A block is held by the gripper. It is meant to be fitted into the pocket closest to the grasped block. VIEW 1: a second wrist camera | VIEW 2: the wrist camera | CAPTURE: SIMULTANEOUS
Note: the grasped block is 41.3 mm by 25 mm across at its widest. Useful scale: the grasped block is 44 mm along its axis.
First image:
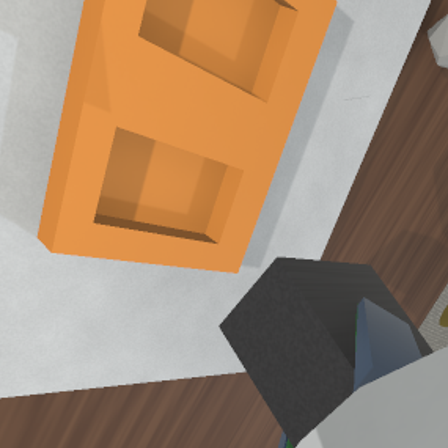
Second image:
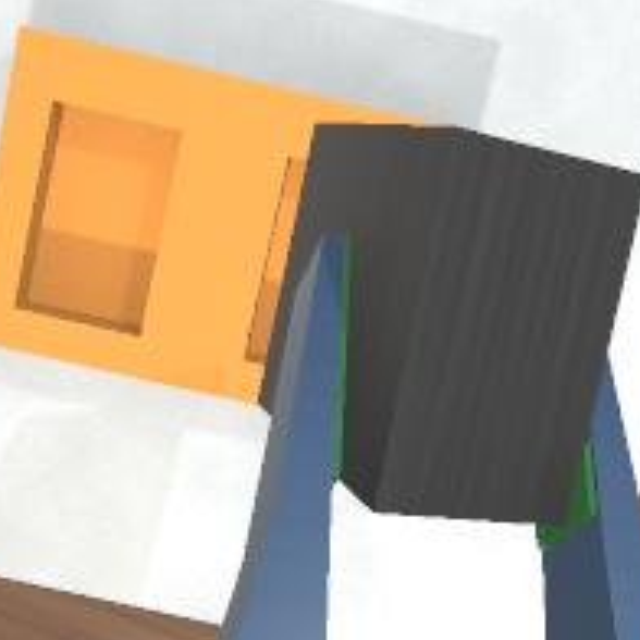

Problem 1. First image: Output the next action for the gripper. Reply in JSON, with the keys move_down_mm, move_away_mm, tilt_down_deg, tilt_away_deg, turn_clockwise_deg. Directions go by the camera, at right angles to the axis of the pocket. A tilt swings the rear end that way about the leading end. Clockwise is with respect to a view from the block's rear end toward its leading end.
{"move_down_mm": -1.6, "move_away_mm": -10.2, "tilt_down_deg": -19, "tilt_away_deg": -12, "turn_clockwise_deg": 0}
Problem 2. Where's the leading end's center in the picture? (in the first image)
(300, 292)
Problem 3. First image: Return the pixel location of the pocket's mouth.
(175, 194)
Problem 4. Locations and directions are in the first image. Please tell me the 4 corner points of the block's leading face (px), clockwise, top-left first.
(277, 256), (370, 264), (317, 317), (218, 325)
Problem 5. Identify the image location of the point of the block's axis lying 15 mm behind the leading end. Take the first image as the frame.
(331, 336)
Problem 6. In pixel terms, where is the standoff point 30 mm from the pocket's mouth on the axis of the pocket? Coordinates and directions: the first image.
(236, 237)
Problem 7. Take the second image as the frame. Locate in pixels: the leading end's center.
(363, 277)
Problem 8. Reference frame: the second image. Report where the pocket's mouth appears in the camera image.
(328, 274)
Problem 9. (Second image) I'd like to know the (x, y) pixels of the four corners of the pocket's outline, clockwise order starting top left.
(288, 155), (416, 186), (367, 388), (243, 360)
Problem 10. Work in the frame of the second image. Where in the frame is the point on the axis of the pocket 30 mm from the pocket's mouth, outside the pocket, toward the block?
(322, 302)
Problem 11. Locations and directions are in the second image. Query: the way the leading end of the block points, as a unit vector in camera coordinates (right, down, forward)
[-0.38, -0.14, 0.91]
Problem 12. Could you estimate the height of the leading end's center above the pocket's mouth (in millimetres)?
50.2 mm
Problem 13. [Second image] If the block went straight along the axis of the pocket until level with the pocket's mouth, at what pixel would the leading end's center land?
(363, 236)
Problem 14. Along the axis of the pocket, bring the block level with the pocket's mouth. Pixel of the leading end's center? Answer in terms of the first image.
(196, 215)
